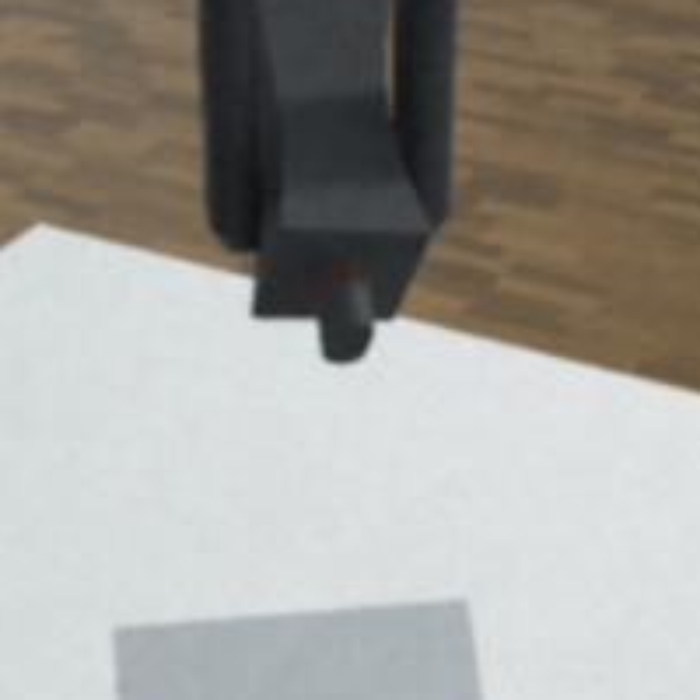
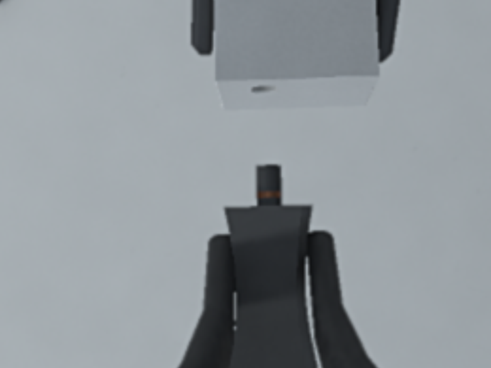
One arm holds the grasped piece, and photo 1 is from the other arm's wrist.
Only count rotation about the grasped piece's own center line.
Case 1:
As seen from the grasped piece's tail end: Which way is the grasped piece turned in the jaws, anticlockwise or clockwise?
Anticlockwise
